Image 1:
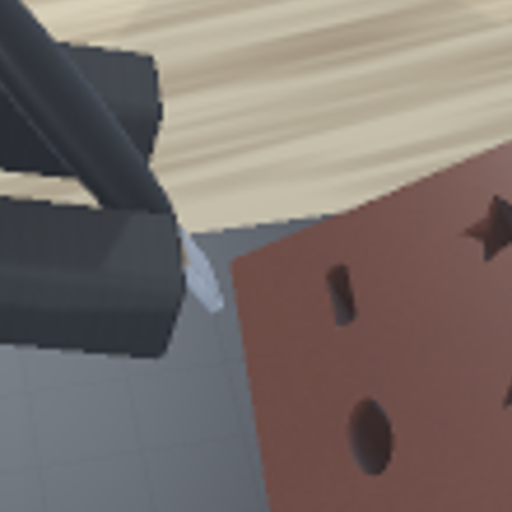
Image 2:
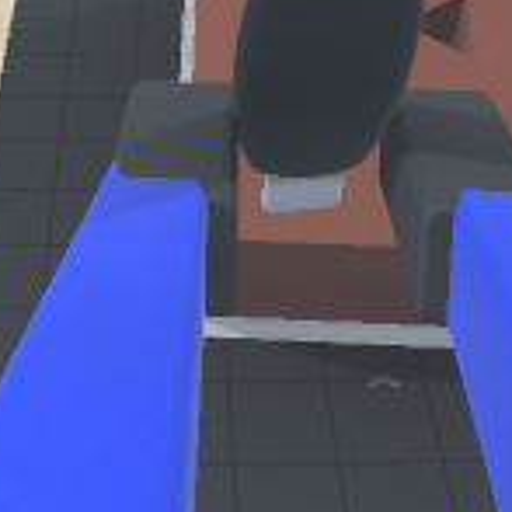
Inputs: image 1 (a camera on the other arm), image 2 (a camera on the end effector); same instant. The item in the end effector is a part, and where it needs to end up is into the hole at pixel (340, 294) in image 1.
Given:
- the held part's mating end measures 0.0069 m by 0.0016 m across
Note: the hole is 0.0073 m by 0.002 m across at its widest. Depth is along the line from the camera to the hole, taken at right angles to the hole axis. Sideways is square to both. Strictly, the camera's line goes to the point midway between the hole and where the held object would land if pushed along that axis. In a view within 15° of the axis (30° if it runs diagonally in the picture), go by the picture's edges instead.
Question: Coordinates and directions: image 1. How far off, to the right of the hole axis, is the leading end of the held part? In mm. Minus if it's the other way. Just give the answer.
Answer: -9

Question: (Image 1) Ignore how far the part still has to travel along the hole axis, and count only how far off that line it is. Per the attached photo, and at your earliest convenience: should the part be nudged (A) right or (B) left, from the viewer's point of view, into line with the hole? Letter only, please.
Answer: A

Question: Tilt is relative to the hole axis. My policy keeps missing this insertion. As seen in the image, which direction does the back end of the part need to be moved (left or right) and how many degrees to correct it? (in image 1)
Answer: Right, 3 degrees

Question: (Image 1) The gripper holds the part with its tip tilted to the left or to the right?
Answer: The tip is tilted to the right.

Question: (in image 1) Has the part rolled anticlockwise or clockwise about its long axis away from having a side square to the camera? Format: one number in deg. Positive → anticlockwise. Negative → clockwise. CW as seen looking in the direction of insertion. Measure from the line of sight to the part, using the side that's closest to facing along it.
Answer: -13

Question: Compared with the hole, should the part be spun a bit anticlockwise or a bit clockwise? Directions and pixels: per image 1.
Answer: clockwise

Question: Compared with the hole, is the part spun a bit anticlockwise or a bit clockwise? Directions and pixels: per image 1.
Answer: anticlockwise

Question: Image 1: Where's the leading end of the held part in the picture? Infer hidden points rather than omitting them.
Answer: [209, 286]

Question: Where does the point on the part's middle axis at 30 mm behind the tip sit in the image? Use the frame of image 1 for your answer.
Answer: [23, 58]

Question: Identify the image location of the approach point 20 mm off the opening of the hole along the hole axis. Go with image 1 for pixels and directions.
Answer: [243, 146]

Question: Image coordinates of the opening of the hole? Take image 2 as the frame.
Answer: [287, 149]

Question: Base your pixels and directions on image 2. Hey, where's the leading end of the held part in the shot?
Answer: [300, 201]

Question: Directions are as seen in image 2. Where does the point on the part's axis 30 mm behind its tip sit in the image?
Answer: [329, 32]

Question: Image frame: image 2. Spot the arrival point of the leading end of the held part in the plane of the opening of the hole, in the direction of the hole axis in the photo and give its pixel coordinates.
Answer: [295, 237]

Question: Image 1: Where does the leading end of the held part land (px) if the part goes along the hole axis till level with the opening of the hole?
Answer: [247, 339]
